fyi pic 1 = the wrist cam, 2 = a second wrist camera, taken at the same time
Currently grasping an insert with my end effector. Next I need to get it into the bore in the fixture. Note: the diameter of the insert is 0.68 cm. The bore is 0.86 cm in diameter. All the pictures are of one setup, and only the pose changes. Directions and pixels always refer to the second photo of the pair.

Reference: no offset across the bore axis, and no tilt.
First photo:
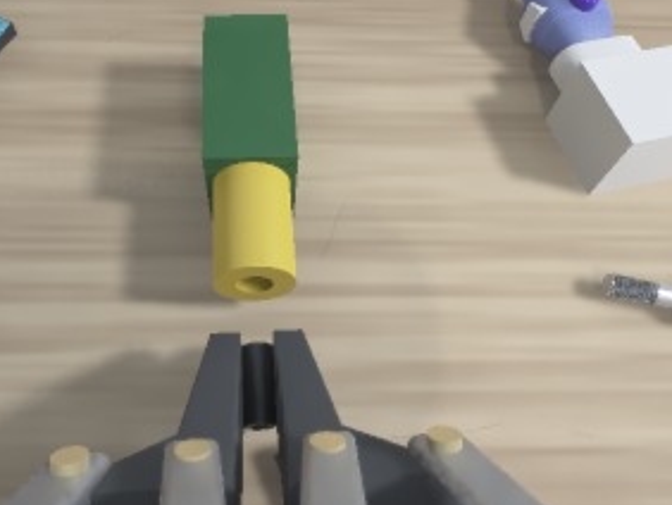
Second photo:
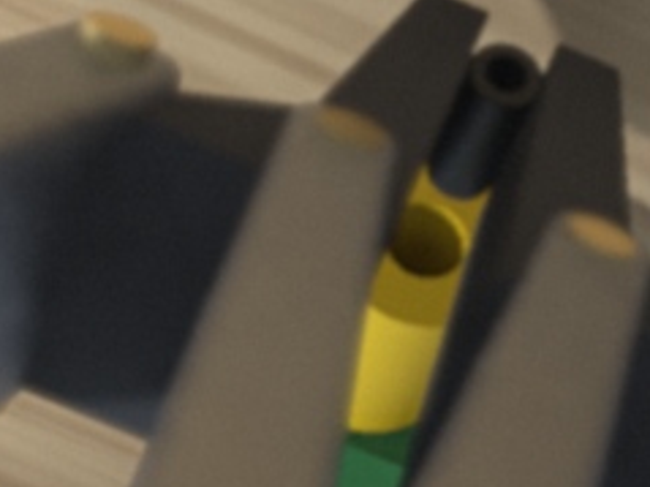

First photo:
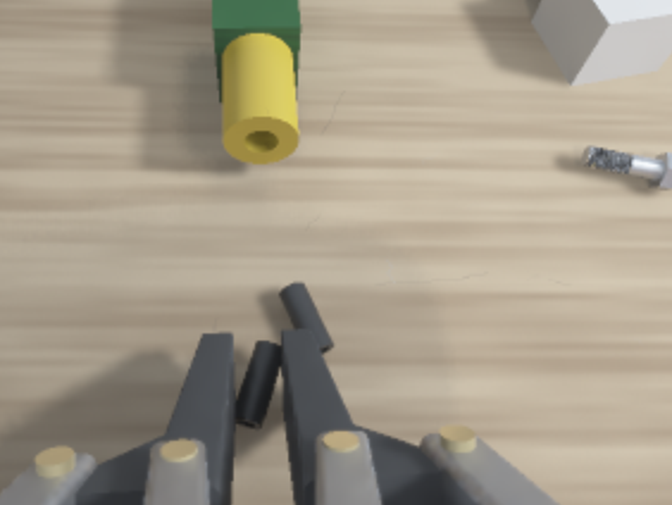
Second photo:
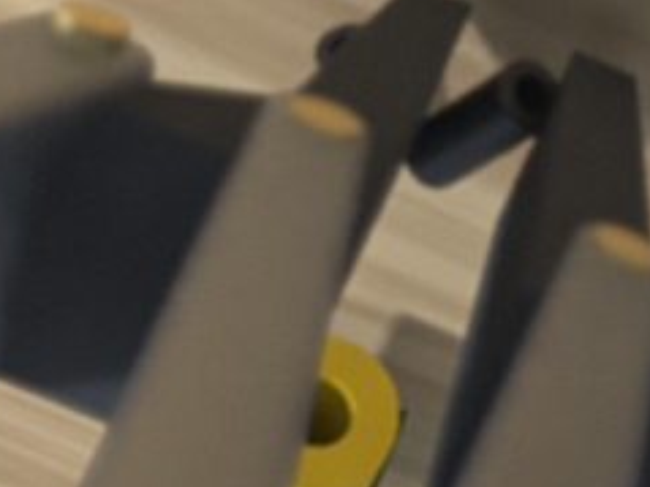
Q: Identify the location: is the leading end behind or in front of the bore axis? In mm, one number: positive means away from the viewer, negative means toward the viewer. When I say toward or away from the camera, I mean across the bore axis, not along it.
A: 5
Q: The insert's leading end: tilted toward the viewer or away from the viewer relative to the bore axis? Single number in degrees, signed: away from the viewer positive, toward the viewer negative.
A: 1
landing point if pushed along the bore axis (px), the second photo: (334, 373)

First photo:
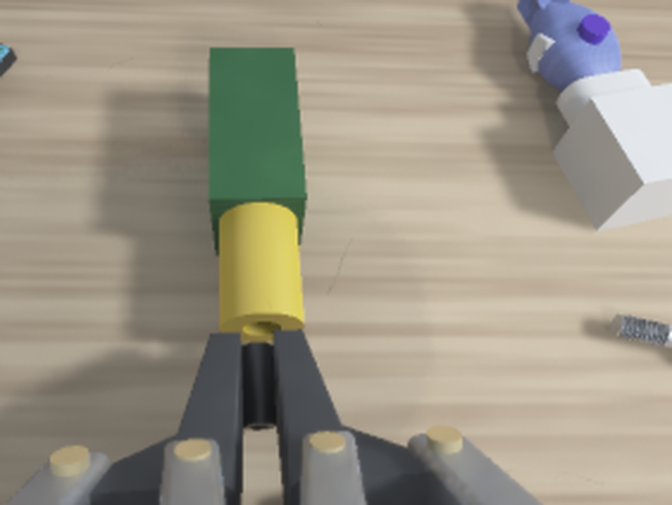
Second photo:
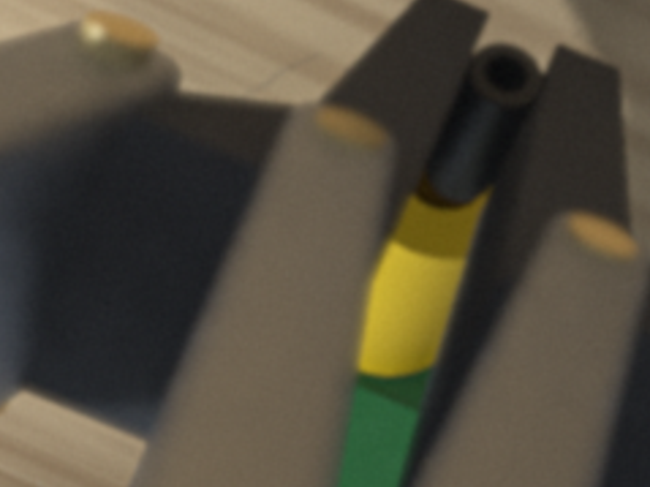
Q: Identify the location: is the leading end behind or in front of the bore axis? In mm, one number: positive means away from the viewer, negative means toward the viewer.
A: -2
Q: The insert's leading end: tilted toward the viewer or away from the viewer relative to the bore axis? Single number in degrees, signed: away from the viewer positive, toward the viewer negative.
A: 0
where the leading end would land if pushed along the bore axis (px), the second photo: (448, 193)
